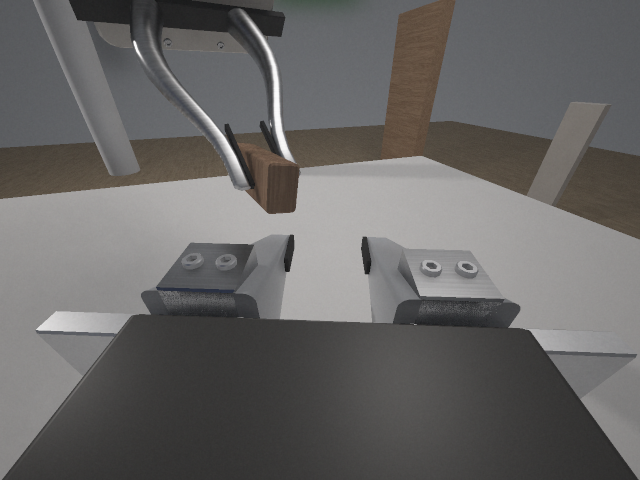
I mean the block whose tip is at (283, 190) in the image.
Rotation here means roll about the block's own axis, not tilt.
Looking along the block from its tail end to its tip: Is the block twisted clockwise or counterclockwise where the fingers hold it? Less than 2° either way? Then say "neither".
Counterclockwise
